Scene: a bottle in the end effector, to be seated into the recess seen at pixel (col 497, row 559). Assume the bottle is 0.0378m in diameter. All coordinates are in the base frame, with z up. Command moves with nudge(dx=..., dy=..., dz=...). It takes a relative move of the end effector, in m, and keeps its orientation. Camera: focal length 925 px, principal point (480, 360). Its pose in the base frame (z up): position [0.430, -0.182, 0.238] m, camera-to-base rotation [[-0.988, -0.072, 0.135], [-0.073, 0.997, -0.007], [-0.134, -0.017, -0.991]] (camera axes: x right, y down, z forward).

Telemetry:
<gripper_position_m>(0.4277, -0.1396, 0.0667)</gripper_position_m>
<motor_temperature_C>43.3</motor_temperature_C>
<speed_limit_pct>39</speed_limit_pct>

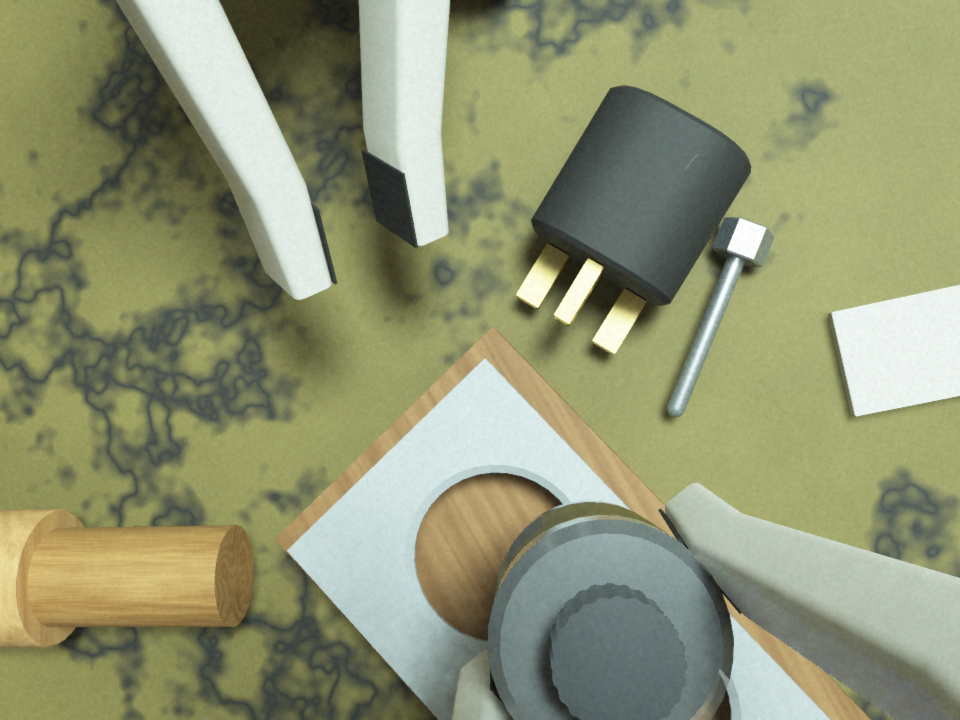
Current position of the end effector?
(0.4277, -0.1396, 0.0667)
